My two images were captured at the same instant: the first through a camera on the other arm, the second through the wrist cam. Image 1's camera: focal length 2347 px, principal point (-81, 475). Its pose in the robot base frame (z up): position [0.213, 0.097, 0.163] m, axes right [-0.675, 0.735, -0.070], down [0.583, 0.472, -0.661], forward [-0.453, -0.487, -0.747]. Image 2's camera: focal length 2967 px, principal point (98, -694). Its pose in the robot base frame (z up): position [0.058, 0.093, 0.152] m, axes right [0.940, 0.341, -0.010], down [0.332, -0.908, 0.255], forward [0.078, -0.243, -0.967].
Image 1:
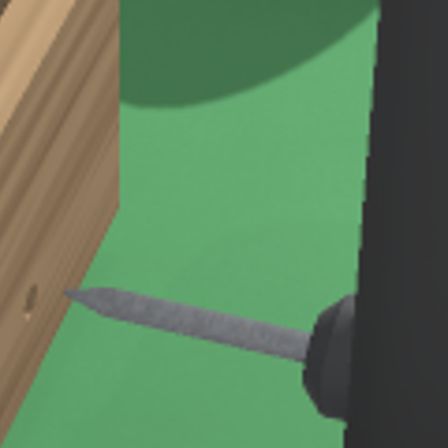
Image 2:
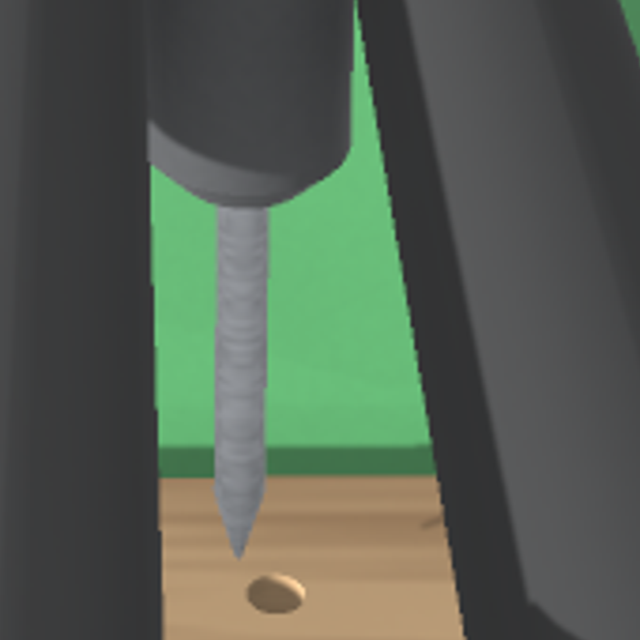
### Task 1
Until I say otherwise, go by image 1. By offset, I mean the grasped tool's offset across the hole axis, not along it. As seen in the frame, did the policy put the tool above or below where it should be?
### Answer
Above
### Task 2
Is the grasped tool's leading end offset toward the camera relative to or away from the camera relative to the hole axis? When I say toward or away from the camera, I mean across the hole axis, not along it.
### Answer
away
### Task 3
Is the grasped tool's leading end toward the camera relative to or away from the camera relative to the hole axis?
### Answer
away
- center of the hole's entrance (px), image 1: (30, 301)
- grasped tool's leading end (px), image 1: (64, 292)
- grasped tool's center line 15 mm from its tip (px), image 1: (225, 329)
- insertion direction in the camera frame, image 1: [-0.93, -0.24, 0.30]
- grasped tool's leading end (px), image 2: (238, 555)
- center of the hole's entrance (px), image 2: (275, 594)
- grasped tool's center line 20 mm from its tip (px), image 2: (242, 222)
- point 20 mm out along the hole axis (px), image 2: (276, 261)
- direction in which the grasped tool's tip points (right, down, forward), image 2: [0.00, 0.96, 0.26]
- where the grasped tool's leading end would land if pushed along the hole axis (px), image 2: (238, 595)
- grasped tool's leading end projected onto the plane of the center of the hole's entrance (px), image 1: (38, 286)
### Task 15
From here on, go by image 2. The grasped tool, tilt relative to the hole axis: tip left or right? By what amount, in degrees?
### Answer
1° left
